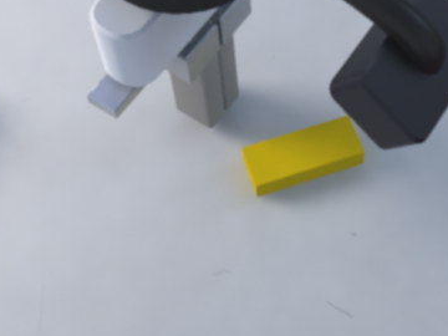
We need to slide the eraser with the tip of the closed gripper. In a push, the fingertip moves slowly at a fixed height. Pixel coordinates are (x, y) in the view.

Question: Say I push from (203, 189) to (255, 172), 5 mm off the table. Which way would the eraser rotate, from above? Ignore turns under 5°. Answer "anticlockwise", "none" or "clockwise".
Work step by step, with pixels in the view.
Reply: In the view, it goes mostly right.
The center of mass is at (303, 155).
The push's line passes through the center of mass.
Pushing right, through the center of mass, slides it with almost no turn.
Answer: none
